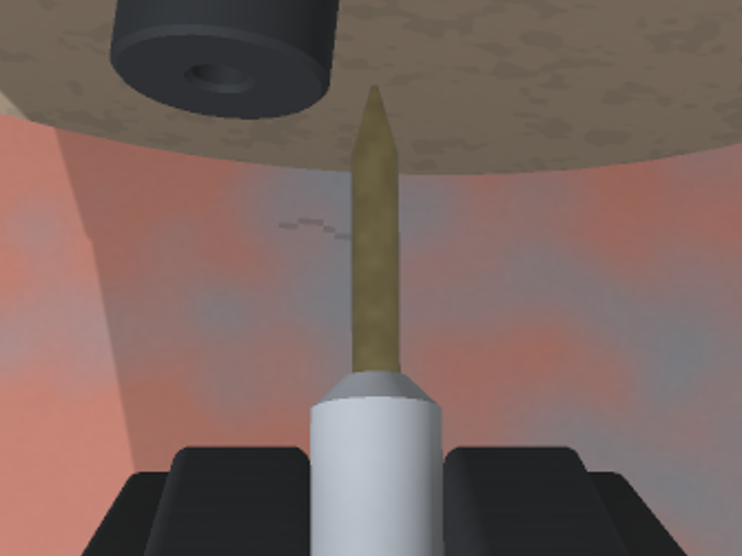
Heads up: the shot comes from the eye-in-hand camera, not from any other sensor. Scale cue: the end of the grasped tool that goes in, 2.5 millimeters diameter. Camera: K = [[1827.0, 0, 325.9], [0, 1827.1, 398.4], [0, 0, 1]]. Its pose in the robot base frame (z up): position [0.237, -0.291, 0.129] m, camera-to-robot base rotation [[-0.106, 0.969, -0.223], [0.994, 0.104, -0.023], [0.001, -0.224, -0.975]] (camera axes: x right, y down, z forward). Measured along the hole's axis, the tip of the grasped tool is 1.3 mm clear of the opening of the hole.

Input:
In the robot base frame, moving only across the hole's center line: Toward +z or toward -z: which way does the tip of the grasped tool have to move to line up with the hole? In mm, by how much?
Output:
4.3 mm -z
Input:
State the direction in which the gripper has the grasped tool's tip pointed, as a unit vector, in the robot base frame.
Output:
[-0.99, -0.11, 0.02]
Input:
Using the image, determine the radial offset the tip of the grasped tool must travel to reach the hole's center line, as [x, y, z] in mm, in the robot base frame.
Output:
[0.0, -8.7, -4.3]
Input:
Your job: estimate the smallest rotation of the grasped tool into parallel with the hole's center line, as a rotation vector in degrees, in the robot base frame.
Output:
[0, -1, -6]
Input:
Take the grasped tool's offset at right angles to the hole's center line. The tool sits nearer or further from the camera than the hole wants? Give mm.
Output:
Nearer, 4.8 mm.
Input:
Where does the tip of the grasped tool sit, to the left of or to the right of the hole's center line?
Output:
Right
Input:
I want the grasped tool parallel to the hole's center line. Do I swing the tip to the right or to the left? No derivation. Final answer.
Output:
Right
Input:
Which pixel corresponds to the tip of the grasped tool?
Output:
(374, 86)
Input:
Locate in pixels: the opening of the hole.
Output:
(219, 79)
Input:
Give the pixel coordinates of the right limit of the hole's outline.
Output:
(247, 82)
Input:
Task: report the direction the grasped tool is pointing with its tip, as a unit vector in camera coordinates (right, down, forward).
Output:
[0.00, -0.98, 0.20]
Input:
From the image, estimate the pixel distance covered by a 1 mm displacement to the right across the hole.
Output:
18.1
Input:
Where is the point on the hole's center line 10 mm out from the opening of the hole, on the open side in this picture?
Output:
(196, 251)
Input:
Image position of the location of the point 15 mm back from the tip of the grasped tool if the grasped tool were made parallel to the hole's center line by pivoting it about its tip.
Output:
(344, 360)
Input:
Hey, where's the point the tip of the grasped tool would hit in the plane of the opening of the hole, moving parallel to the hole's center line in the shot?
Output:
(376, 63)
